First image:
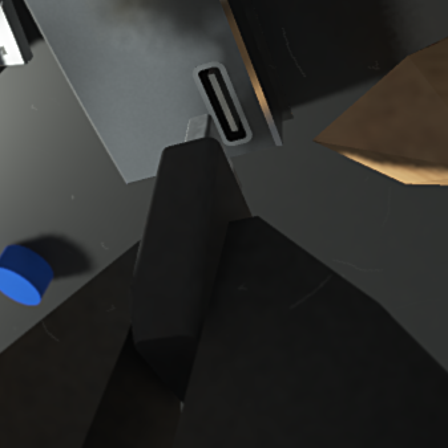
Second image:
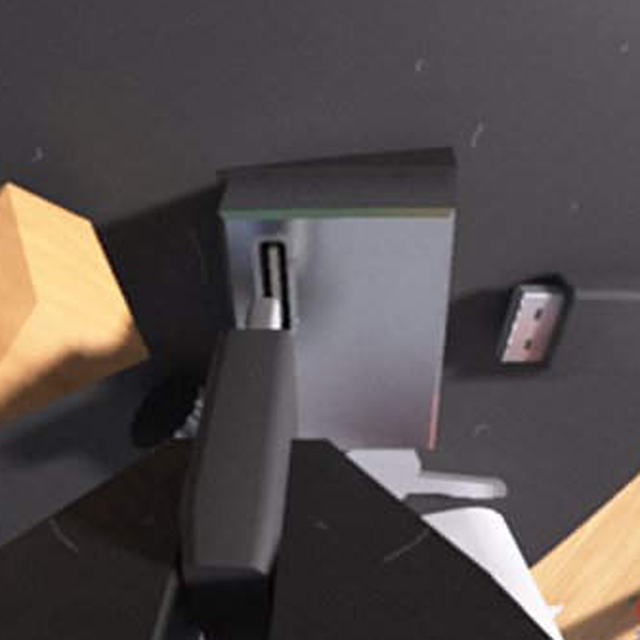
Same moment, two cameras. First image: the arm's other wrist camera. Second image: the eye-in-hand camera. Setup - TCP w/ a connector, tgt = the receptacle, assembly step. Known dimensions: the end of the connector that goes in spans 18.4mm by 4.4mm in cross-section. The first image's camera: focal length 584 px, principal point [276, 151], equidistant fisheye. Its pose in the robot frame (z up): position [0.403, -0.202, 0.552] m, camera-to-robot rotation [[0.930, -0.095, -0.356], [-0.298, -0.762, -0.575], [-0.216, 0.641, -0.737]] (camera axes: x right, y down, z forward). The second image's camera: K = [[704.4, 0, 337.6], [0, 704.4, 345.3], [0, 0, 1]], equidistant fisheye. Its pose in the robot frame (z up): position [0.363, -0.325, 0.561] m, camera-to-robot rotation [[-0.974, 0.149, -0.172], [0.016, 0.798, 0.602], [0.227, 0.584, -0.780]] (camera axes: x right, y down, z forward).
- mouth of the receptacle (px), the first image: [223, 105]
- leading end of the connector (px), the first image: [216, 154]
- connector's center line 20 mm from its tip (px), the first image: [207, 231]
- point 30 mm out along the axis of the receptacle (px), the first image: [210, 202]
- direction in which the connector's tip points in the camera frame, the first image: [0.00, -0.60, 0.80]
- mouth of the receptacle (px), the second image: [275, 288]
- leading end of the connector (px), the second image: [267, 347]
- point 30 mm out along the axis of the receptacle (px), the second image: [260, 405]
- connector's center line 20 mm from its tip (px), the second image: [254, 440]
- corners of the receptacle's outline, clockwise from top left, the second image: [258, 241], [285, 240], [291, 331], [266, 332]
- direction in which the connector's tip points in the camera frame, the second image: [0.00, -0.60, 0.80]
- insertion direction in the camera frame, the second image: [0.00, -0.60, 0.80]
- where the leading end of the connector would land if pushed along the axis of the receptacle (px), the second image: [275, 288]
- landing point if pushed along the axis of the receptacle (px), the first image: [223, 105]
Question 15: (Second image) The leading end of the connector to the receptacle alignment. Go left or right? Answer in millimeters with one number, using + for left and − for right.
-0.1
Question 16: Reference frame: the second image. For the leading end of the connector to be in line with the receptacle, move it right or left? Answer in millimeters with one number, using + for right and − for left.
0.1
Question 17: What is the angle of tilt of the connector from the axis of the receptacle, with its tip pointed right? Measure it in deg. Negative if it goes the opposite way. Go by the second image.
0
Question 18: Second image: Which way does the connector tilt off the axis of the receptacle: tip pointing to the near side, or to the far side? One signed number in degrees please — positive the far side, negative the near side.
0
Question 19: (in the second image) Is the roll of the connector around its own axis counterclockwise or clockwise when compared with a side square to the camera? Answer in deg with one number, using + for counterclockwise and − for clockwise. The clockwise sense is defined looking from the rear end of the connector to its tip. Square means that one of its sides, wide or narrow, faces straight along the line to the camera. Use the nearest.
10
